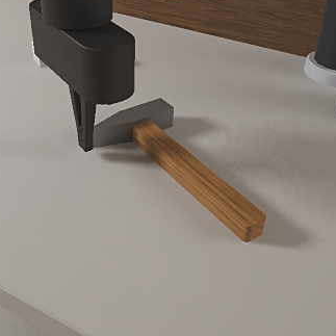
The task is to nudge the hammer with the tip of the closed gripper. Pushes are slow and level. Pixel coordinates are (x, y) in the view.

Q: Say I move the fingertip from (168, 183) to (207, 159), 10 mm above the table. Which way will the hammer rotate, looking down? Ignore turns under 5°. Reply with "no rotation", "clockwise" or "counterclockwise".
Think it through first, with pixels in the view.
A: In the view, it goes mostly right.
The center of mass is at (142, 127).
The push's line passes below the center of mass.
Pushing right, below the center of mass, turns it counterclockwise.
Answer: counterclockwise
